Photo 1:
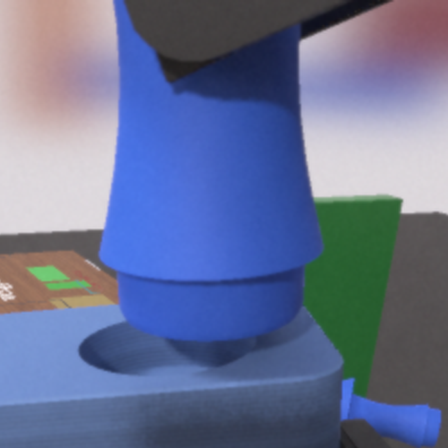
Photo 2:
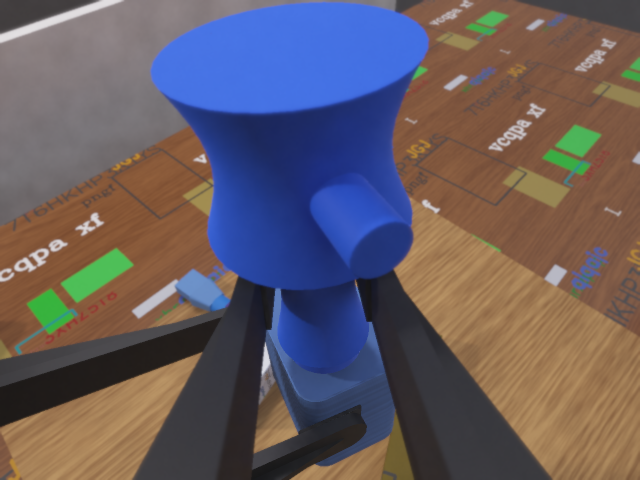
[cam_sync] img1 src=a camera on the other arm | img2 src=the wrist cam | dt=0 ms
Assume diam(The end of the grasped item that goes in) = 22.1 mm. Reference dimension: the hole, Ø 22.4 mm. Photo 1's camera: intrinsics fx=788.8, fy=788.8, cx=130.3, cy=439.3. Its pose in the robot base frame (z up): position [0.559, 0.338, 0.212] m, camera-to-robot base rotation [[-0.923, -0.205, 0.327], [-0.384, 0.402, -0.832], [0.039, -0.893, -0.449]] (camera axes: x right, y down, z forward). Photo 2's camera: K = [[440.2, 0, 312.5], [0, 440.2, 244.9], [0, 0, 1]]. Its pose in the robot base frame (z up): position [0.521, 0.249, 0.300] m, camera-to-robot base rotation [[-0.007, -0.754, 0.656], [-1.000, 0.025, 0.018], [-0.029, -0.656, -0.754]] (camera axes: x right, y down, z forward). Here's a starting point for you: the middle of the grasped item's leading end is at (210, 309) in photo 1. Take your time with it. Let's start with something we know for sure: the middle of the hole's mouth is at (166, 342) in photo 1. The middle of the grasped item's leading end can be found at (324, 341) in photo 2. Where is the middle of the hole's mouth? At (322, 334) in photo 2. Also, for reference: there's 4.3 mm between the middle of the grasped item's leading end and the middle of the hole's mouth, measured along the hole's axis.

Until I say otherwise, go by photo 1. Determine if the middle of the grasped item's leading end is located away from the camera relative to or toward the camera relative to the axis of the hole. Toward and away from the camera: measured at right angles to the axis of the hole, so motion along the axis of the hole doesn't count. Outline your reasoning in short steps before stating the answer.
Photo 1: leading end at (210, 309), hole at (166, 342)
Photo 2: leading end at (324, 341), hole at (322, 334)
Let g be the gap along the axis, d the offset away from photo 1's camera, and s the offset to the right in photo 1
s ≈ 5.6 mm
In photo 1 it looks 3.6 mm out along the axis: 0.94 g + 0.33 d - 0.01 s = 3.6
In photo 2 it looks 0.4 mm across the axis (right is positive): 0.96 d + 0.28 s = 0.4
Solving: g = 4.3 mm, d = -1.2 mm
=> Toward

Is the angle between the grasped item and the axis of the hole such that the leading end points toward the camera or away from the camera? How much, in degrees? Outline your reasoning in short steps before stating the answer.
Leading end at (210, 309)
20 mm back along its center line: (208, 135)
If it were straight, that would be at (204, 135)
The difference has a component of 0.5 px toward the camera
At about 1.0 px/mm, that's 0.5 / 1.0 = 0.5 mm
Its back end leans asin(0.5 / 20) = 1° that way, so its leading end points away from the camera
=> 1 degree away

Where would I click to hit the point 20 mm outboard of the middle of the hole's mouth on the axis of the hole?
(156, 177)

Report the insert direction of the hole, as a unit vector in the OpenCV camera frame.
[0.08, 0.89, 0.44]

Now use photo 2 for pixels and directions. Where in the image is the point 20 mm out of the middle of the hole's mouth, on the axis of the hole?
(318, 291)

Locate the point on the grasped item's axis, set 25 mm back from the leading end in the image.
(317, 286)

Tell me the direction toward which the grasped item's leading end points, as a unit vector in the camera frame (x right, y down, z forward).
[0.09, 0.71, 0.70]

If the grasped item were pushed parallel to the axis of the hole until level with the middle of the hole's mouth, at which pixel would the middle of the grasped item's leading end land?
(325, 349)

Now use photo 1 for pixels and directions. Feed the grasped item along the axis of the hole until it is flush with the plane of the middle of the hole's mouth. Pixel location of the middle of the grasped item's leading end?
(211, 343)

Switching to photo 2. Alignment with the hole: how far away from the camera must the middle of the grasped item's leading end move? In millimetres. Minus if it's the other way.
5.8
